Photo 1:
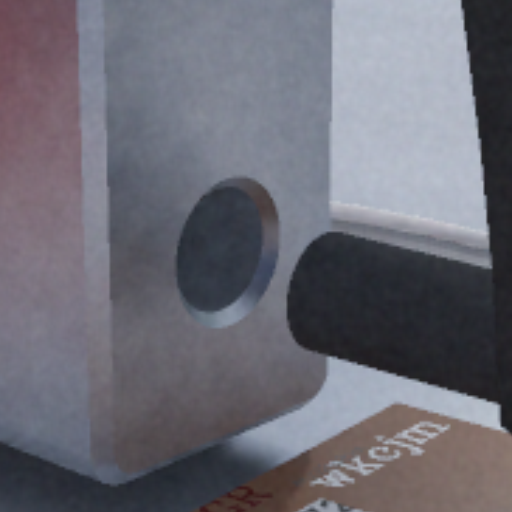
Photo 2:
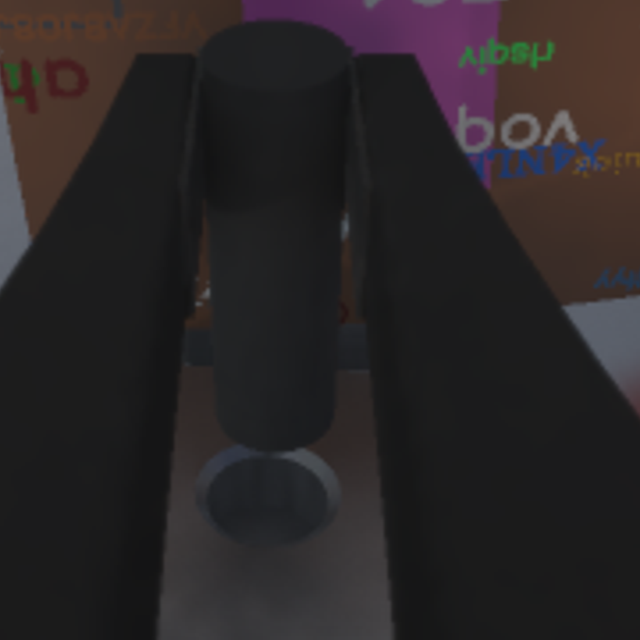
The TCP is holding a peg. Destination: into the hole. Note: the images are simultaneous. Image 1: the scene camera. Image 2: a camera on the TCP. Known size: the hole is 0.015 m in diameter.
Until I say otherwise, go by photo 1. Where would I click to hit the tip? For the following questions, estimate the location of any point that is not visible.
(324, 291)

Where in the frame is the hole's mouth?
(229, 252)

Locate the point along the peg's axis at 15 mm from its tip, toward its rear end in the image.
(433, 319)

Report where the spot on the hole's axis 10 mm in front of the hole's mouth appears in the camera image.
(293, 271)

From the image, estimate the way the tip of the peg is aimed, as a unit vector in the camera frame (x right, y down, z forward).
[-0.79, -0.23, 0.58]

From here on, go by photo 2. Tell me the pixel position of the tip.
(275, 409)

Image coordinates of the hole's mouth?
(268, 492)

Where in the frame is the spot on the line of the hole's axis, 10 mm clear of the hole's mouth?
(271, 443)

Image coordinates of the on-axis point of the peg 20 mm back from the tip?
(275, 286)

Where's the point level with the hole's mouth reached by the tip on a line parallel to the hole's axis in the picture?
(269, 485)

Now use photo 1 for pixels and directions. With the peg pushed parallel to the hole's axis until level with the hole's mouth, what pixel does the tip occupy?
(228, 263)

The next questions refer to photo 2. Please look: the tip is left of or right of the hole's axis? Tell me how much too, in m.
0.000 m

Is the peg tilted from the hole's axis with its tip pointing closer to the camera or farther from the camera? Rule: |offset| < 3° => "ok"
ok

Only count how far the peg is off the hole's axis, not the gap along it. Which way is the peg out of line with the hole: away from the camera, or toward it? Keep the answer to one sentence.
It is out of line away from the camera.

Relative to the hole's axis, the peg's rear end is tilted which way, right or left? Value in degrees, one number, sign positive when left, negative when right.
3

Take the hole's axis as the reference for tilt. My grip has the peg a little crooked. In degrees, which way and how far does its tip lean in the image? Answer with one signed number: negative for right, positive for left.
-3°

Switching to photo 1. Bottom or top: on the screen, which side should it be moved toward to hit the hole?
top

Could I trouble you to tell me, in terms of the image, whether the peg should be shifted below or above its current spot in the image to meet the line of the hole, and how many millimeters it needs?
Above, 1 mm
